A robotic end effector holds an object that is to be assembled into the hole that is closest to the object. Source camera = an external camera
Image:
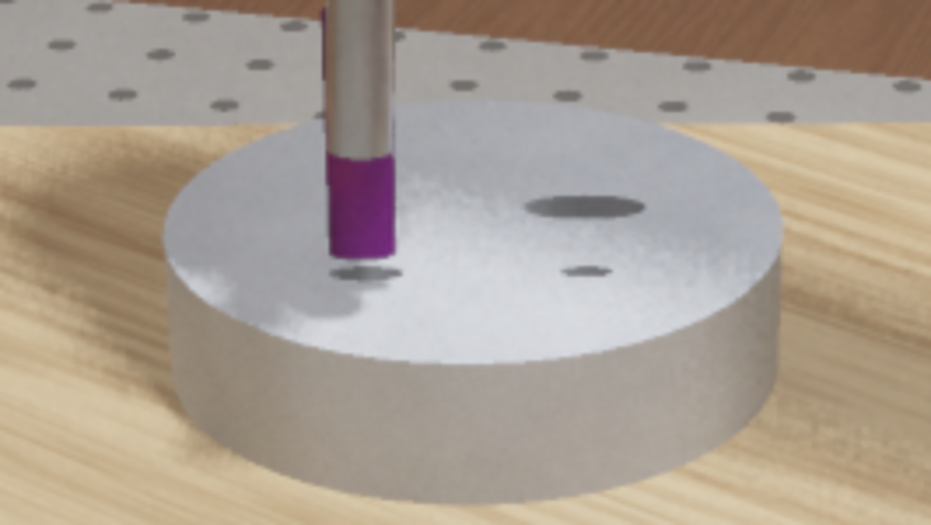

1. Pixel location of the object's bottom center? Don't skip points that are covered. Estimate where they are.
(362, 255)

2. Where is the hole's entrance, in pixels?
(365, 272)

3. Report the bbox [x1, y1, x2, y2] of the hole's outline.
[328, 264, 402, 280]

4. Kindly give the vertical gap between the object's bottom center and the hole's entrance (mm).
7.4 mm

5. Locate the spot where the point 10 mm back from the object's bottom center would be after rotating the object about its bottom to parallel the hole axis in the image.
(361, 210)

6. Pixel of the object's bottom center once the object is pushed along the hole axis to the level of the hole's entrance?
(363, 289)

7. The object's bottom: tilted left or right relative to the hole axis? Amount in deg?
Left, 0.2 degrees

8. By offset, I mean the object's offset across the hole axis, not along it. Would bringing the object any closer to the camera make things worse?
Yes

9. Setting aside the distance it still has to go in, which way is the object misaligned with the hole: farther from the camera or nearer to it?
Nearer
